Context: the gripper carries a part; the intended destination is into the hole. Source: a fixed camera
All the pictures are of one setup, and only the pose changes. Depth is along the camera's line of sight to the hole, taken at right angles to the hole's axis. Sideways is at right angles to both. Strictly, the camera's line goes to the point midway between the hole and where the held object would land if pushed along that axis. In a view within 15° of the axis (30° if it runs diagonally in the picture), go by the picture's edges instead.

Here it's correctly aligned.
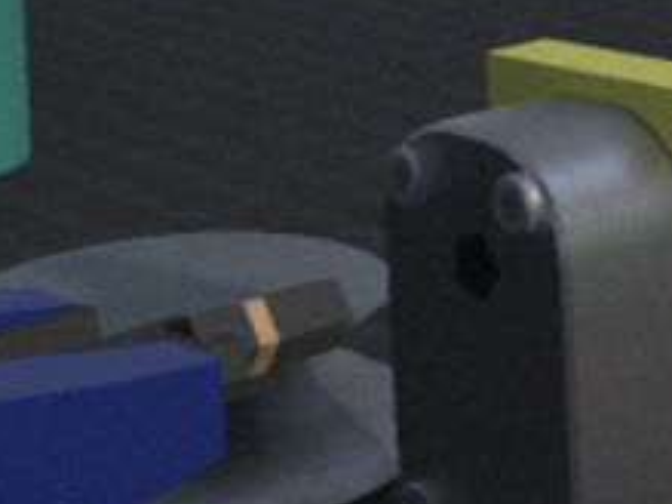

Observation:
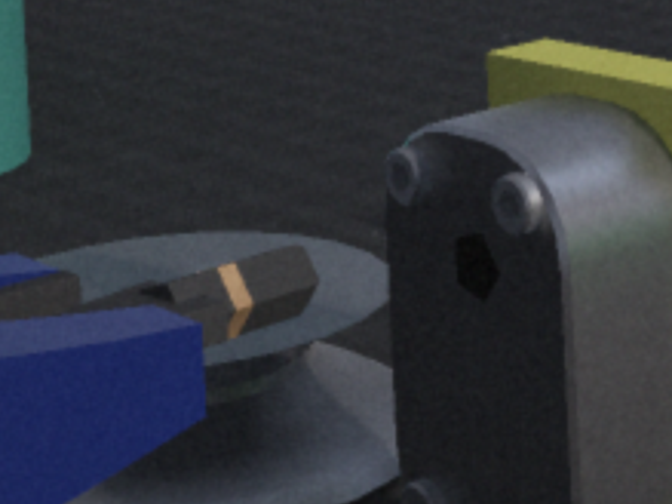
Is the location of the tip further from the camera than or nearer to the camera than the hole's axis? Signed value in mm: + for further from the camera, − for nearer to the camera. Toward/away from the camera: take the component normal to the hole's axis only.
3.7

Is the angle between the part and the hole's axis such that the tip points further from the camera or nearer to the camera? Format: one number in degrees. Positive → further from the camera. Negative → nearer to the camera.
6
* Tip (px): (299, 275)

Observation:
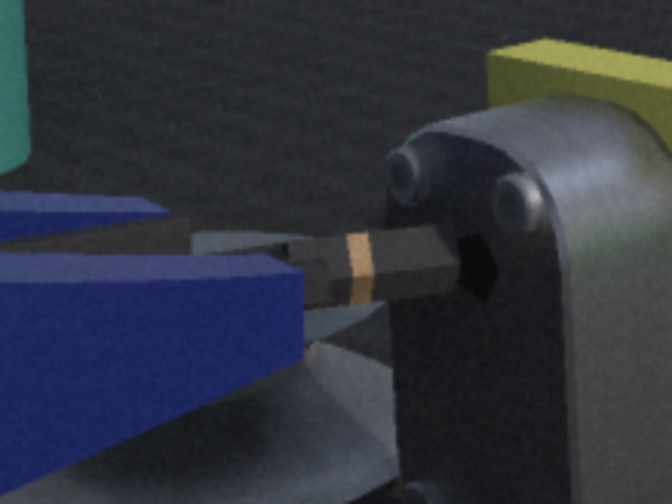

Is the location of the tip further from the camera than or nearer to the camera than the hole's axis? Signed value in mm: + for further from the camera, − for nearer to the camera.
1.3

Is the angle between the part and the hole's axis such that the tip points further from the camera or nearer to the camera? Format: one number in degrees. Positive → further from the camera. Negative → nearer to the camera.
-24
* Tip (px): (453, 254)

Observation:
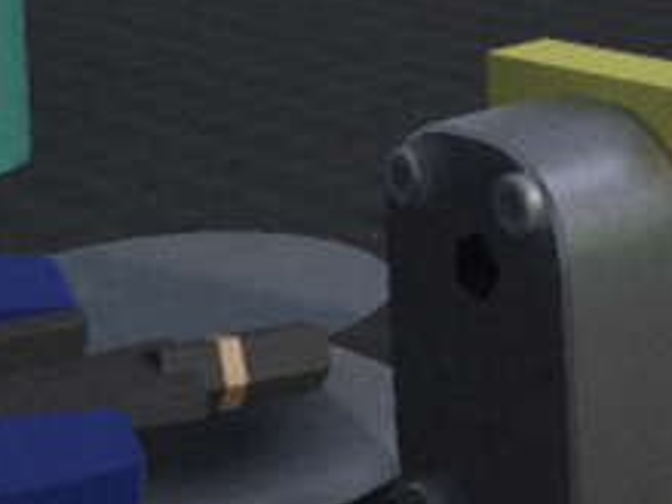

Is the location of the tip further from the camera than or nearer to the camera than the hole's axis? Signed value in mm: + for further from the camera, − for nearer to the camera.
8.5

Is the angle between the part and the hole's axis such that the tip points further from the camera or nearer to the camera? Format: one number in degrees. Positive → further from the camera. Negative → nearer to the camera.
-14
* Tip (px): (320, 351)

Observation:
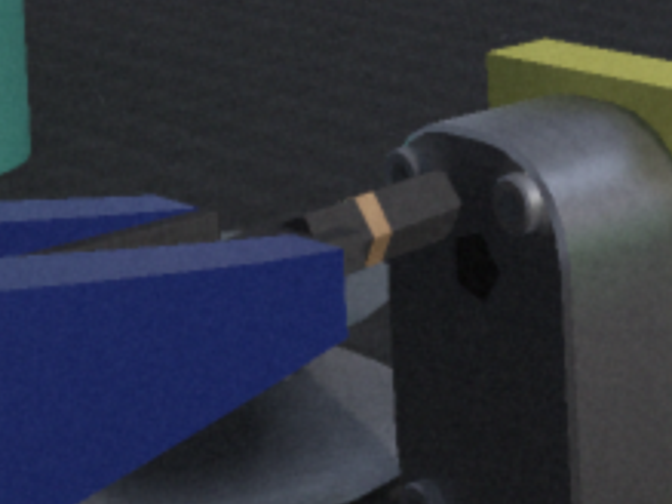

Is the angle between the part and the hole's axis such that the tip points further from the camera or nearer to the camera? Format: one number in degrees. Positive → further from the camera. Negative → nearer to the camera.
-4
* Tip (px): (442, 198)
